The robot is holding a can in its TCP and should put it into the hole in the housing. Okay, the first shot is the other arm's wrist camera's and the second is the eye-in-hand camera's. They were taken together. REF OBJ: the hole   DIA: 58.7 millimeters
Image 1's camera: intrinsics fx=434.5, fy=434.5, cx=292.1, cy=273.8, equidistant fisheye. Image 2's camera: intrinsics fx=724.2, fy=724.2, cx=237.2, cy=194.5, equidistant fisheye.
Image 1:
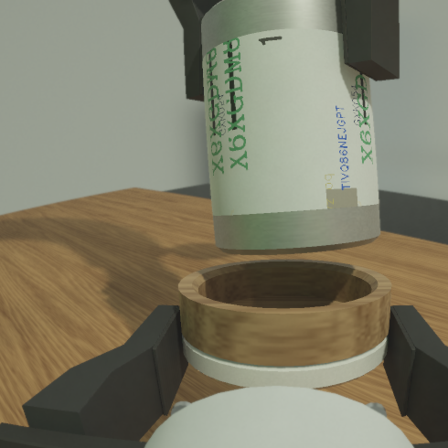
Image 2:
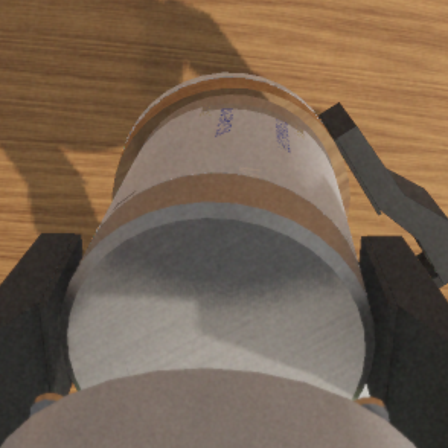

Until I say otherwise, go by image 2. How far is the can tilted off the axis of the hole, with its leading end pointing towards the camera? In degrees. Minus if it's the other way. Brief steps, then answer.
If it were straight, the can would be seen about 21° from end-on
It's seen about 21° from end-on
Its back end leans 21 - 21 = 0°
Answer: 0
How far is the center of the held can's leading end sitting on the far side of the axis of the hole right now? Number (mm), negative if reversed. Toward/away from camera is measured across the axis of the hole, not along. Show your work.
Image 2: leading end at [233, 192], hole at [231, 205]
Image 1: leading end at [298, 243], hole at [284, 279]
Let g be the gap along the axis, d the offset away from image 2's camera, and s the offset to the right in image 2
s ≈ 1.0 mm
In image 2 it looks -3.5 mm out along the axis: 0.37 g + 0.93 d - 0.01 s = -3.5
In image 1 it looks 12.7 mm out along the axis: 0.97 g - 0.22 d - 0.11 s = 12.7
Solving: g = 11.3 mm, d = -8.3 mm
Answer: -8.3
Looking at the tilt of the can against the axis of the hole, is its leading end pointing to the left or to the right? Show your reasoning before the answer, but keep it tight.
Leading end at [233, 192]
50 mm back along its center line: [224, 273]
If it were straight, that would be at [244, 274]
The difference has a component of 20.2 px to the left
At about 4.62 px/mm, that's 20.2 / 4.62 = 4.4 mm
Its back end leans asin(4.4 / 50) = 5° that way, so its leading end points to the right
Answer: Right
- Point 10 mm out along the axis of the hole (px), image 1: [284, 250]
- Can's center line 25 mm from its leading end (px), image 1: [293, 171]
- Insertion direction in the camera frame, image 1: [0.00, 0.97, 0.23]
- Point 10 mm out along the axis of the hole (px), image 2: [233, 218]
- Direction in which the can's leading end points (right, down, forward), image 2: [0.04, -0.35, 0.93]
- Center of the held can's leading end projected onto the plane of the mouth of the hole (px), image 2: [231, 179]
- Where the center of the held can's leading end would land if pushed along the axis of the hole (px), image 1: [298, 275]
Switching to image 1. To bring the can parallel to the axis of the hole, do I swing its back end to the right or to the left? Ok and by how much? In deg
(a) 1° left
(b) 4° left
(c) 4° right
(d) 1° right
c
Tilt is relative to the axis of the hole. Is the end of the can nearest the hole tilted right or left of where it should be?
right
